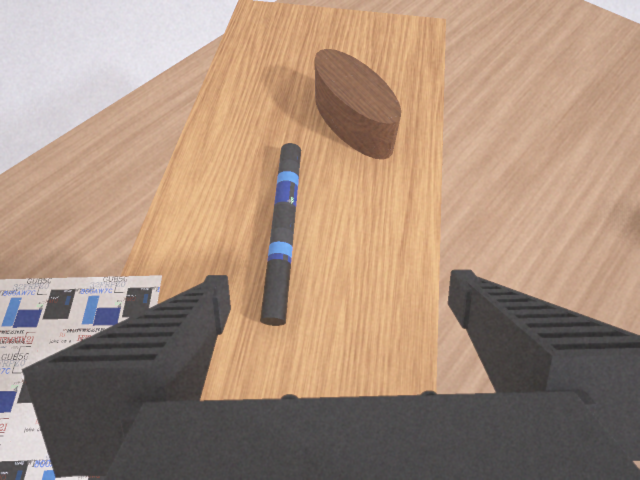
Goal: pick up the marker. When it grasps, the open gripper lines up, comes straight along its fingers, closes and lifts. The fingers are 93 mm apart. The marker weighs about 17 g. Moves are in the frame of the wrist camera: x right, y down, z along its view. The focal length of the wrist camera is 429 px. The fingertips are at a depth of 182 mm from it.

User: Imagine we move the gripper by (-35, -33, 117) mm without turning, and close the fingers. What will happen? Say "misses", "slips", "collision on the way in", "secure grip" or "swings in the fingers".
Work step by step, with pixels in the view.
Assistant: Open fingertips: (215, 225) and (348, 222)
Their height above the table: 12 mm
Way in: clear.
The fingers overlap it by 14 mm from their tips.
Width at the pads: 15 mm
Once gripped, the pads press on it about 5° from head-on.
Weight: about 17 g
Center of mass: (283, 226)
The pads can hold that.
Answer: secure grip
